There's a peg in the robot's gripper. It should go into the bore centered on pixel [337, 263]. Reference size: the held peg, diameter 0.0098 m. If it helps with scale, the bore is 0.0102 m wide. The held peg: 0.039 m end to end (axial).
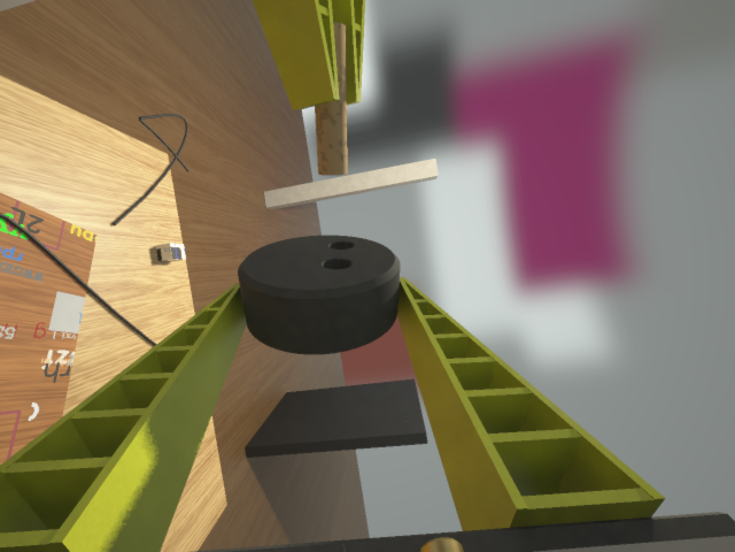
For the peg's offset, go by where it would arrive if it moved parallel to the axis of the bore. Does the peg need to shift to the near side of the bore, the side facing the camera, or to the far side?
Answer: near
